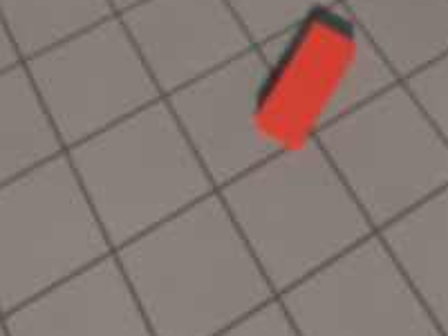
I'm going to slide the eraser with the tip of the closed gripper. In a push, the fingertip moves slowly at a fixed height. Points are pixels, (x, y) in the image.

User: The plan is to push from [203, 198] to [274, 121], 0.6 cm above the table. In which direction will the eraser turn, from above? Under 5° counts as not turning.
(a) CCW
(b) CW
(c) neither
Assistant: c
